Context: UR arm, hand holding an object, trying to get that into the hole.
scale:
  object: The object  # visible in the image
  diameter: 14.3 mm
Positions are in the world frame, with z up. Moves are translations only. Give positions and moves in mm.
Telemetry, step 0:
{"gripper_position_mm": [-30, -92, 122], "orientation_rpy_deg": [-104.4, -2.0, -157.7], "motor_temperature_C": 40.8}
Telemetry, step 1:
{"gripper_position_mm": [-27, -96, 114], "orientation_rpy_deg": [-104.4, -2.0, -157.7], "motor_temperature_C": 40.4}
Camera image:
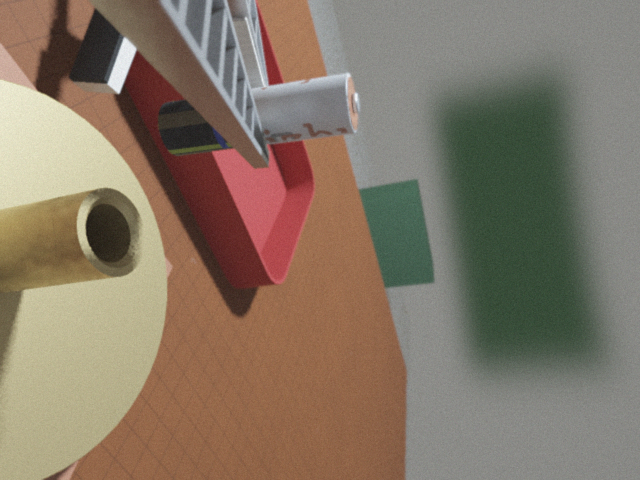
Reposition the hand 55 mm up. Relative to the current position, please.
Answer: [0, 0, 55]
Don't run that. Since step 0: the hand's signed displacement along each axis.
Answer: [3, -4, -8]
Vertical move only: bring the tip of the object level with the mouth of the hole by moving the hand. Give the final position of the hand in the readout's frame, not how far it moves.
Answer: [-27, -96, 100]
